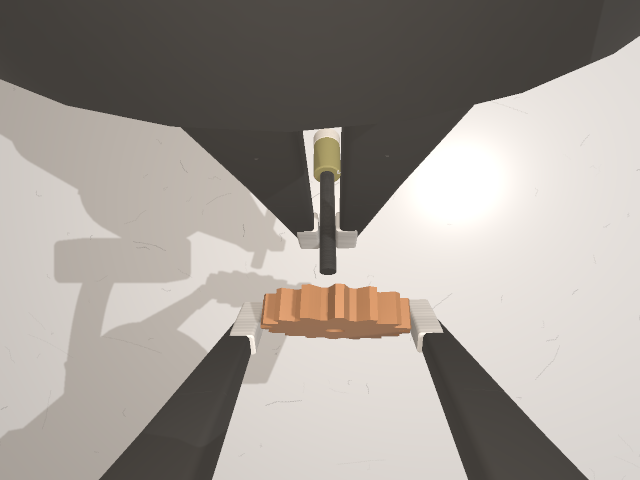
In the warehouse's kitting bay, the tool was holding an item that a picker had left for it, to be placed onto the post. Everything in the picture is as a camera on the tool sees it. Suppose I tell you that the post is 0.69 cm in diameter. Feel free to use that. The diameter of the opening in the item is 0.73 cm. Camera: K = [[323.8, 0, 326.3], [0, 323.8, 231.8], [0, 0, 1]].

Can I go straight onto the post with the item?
No. Swing the item's tail end 2.1° right and 6.0° towards the camera, pivoting on its leading end. Shift the item 3 mm left and 2 mm away from the camera. Then slide it straight on.
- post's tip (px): (328, 271)
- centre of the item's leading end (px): (335, 302)
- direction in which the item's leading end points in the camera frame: [0.03, -0.91, 0.41]
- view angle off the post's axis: 66.4°
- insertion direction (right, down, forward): [-0.01, -0.86, 0.51]
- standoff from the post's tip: 14 mm
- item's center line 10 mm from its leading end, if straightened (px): (336, 330)
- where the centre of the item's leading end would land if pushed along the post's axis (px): (334, 269)
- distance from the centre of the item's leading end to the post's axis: 4 mm
